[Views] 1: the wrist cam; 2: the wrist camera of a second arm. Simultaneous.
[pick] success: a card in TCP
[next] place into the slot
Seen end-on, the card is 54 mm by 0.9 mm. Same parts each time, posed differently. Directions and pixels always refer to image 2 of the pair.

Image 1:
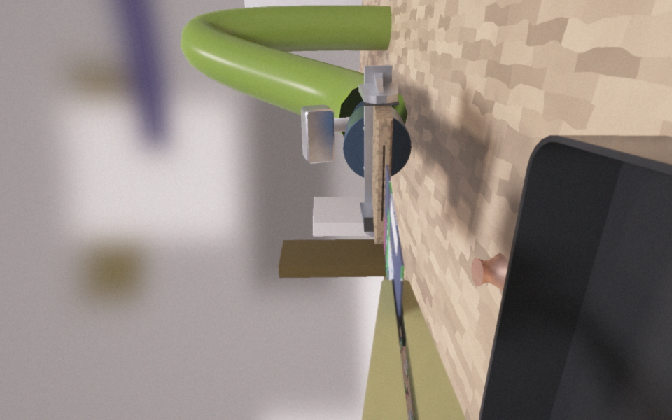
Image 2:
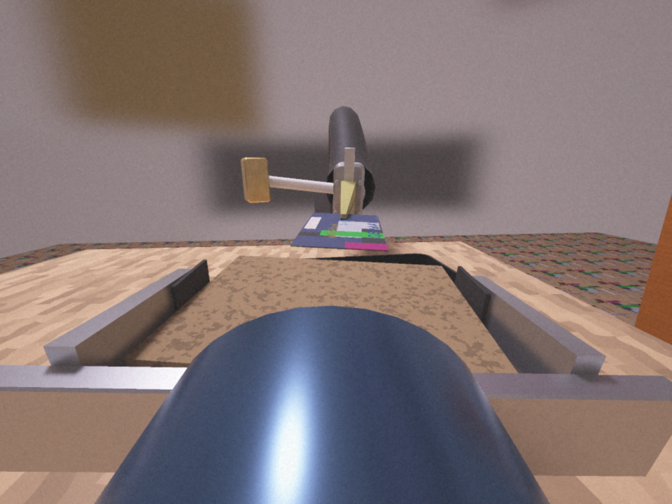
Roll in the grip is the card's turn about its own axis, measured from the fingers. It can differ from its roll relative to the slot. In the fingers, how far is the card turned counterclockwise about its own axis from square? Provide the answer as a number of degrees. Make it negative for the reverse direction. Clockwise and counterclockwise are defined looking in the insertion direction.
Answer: 0
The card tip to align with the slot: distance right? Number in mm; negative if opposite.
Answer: 0
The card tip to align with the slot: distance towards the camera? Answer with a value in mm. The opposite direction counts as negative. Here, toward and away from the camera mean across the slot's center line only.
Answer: 0
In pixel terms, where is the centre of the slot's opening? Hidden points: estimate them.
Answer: x=334, y=269
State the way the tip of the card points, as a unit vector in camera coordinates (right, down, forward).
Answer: [-0.06, 0.35, -0.94]
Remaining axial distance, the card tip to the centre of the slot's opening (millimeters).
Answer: 29 mm

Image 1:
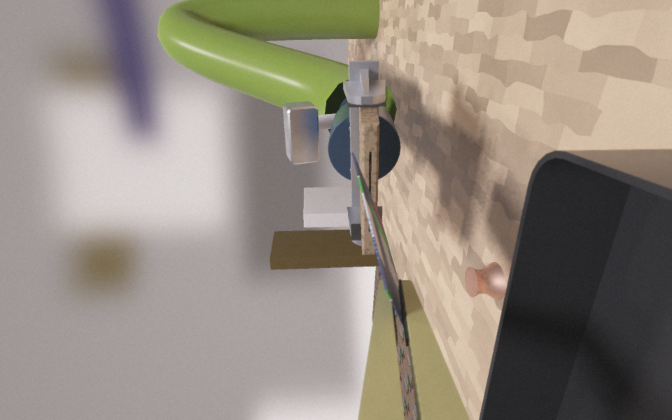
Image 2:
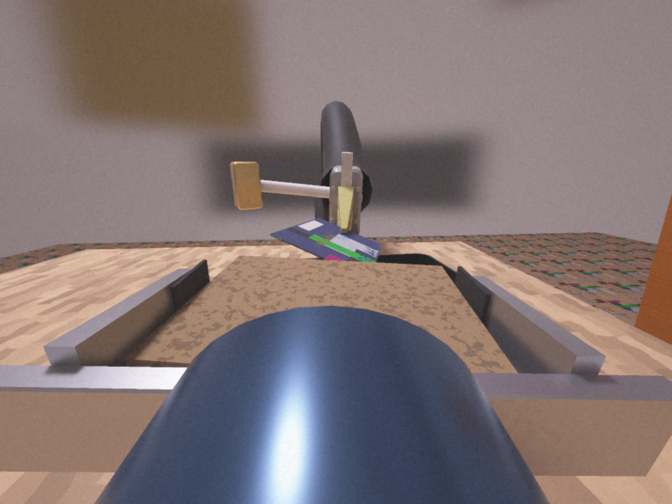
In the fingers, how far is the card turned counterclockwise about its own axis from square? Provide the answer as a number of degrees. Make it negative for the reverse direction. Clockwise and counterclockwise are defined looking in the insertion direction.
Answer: +18
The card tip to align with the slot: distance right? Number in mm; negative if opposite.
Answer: +9
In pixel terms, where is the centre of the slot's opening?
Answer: x=334, y=269
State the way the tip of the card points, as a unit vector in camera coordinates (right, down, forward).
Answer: [-0.21, 0.22, -0.95]
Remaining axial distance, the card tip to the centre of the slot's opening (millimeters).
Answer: 10 mm

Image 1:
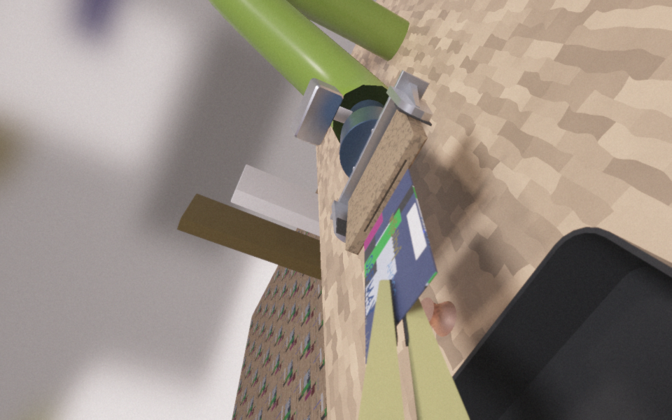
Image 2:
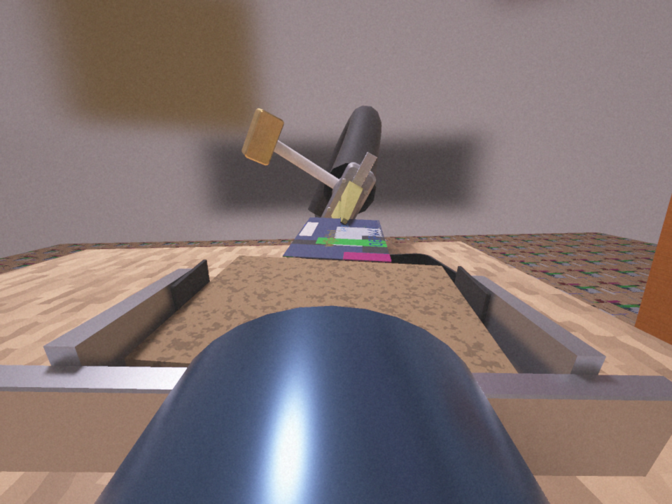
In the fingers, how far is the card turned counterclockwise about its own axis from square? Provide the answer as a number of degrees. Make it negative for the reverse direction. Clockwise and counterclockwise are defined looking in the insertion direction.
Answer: -26
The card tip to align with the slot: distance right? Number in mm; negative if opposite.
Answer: 0
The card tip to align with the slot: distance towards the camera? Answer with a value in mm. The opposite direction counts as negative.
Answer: 0
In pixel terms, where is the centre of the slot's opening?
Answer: x=334, y=269
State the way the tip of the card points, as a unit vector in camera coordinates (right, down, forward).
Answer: [-0.06, 0.35, -0.94]
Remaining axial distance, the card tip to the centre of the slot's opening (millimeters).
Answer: 12 mm
